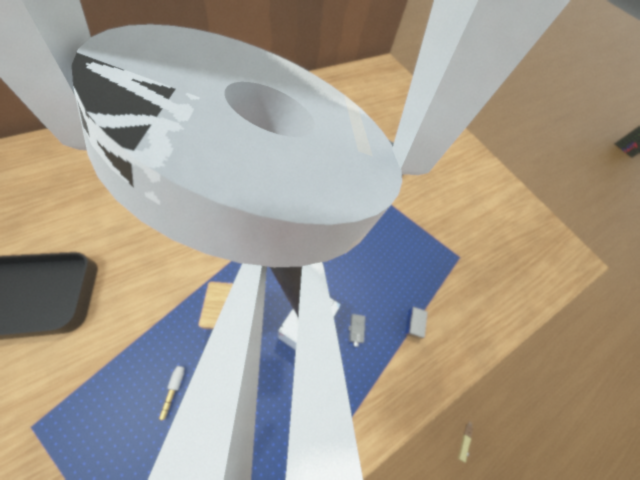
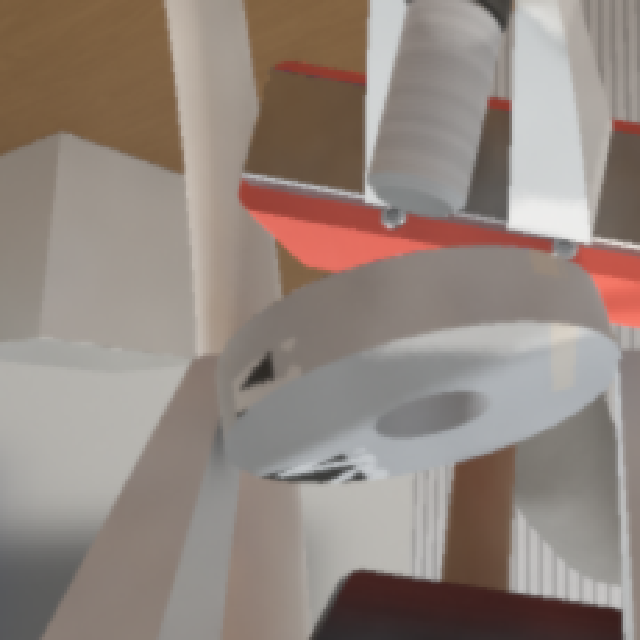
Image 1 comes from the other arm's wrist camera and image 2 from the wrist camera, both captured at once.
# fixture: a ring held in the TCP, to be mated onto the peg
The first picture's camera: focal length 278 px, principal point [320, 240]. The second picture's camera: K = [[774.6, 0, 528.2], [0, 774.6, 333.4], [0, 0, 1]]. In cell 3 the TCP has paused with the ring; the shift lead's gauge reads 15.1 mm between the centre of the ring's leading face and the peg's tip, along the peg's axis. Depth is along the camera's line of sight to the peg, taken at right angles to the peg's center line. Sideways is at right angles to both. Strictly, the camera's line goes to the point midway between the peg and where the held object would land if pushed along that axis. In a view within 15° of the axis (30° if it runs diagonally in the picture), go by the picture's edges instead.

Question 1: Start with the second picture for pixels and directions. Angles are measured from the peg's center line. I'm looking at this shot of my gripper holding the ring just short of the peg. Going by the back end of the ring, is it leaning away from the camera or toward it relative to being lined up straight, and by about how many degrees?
Toward the camera, 20°
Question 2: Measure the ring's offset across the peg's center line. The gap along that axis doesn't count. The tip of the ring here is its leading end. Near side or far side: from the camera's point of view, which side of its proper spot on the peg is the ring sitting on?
Far side
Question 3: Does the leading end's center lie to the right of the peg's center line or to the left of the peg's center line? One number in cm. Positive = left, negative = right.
-0.37
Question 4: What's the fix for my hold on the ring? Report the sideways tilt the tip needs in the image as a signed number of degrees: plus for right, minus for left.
23°
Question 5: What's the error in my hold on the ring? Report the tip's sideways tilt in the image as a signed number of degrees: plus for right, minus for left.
-23°
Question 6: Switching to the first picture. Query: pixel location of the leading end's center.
[258, 155]
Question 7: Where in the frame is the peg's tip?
[262, 195]
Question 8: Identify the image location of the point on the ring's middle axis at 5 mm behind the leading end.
[266, 127]
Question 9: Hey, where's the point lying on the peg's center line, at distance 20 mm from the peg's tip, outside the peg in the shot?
[231, 113]
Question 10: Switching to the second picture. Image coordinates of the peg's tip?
[414, 202]
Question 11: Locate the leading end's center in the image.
[418, 348]
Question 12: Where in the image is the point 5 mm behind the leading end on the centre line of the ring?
[428, 390]
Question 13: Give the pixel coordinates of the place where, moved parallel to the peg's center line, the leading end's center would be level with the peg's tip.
[446, 217]
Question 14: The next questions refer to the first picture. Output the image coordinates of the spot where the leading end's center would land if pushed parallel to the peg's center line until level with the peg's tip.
[276, 209]
